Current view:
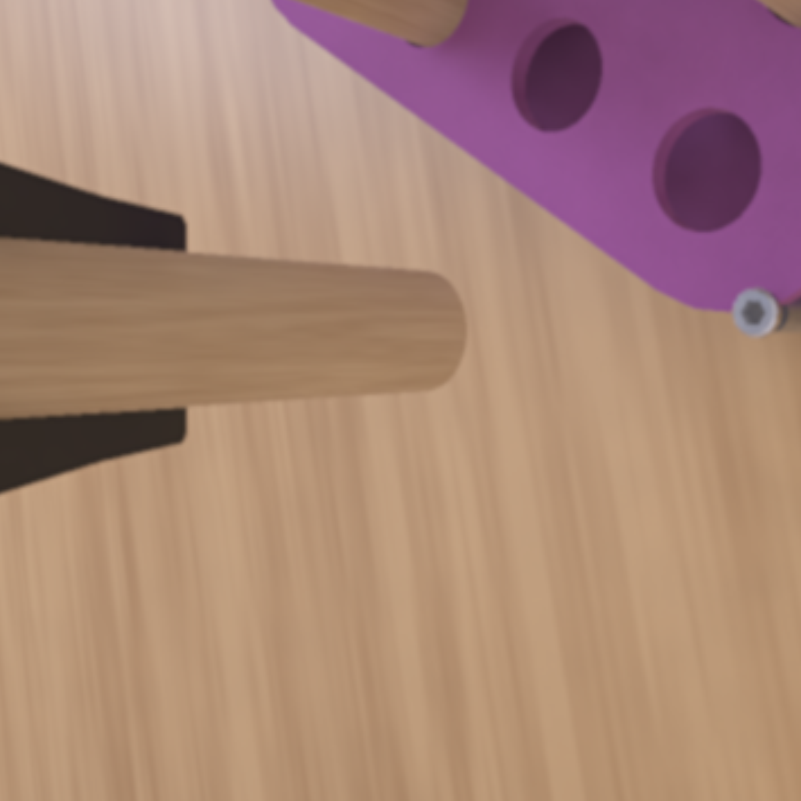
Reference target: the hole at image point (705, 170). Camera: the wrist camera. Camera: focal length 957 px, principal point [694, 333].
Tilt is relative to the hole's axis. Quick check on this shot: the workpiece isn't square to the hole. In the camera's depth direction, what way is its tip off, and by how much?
Toward the camera, 2°
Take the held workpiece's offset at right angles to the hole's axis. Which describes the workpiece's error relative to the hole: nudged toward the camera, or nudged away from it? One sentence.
It's nudged away from the camera.
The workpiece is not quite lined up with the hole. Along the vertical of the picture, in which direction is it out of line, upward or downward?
Downward
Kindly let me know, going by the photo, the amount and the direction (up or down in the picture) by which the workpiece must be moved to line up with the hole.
Up, 24.8 mm
